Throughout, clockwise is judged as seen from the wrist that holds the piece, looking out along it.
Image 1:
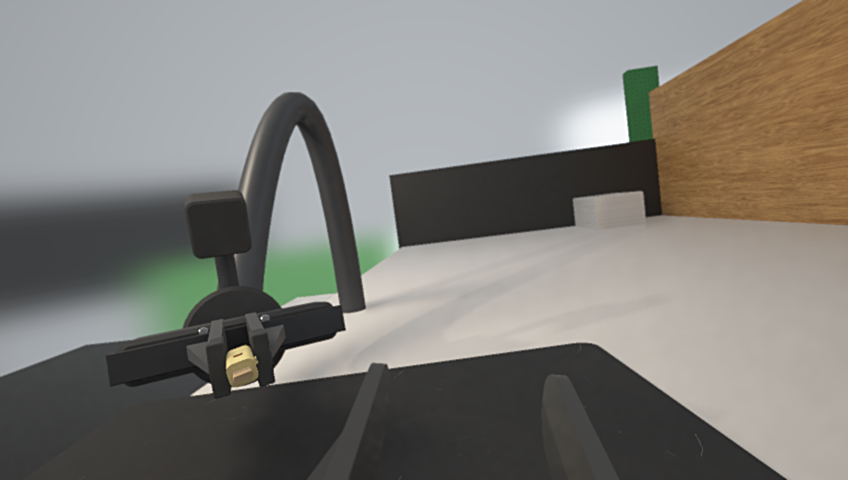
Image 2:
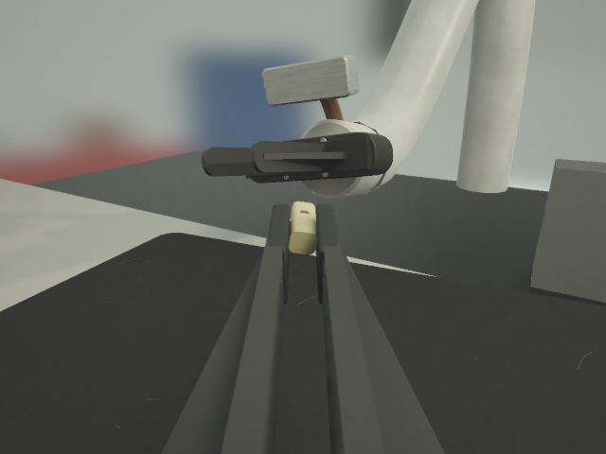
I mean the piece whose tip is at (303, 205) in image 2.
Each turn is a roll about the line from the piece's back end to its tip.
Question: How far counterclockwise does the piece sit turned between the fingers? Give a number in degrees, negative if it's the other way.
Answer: -8
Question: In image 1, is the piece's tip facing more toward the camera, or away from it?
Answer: toward
